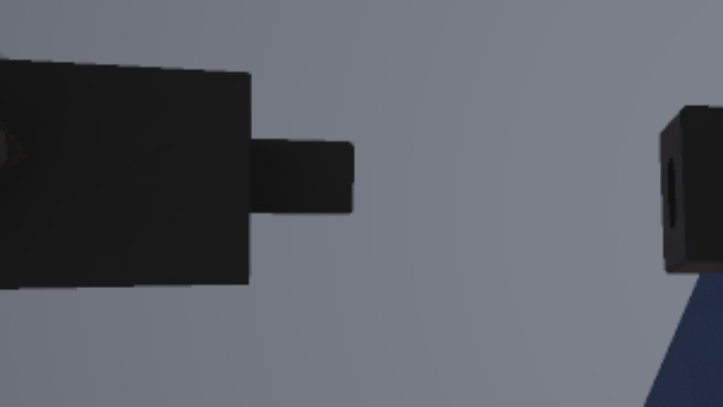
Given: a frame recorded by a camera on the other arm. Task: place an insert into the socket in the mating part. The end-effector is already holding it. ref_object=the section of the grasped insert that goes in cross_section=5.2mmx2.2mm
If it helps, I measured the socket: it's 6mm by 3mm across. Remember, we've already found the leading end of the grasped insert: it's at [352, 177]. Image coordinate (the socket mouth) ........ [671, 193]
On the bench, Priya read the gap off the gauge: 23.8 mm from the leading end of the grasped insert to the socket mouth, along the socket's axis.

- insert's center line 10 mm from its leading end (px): [191, 174]
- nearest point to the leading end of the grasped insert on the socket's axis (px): [355, 194]
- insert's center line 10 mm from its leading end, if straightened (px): [193, 177]
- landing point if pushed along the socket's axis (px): [679, 178]
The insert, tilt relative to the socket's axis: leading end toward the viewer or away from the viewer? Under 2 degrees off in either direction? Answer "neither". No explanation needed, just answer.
away
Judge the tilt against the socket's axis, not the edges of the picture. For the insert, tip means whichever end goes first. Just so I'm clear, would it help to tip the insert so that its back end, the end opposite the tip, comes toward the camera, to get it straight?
No
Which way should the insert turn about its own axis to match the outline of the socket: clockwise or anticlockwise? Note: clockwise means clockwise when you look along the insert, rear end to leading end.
anticlockwise
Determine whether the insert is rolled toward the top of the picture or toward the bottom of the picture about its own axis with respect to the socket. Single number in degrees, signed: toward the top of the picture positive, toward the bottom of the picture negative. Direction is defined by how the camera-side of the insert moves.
-11.7
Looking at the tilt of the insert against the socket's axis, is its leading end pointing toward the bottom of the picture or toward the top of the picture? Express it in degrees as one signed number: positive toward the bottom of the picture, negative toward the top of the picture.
1.0
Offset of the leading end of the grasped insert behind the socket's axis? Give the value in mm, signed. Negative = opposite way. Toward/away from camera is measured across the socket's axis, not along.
-3
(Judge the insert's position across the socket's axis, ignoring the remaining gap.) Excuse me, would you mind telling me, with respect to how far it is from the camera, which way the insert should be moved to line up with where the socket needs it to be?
Farther from the camera
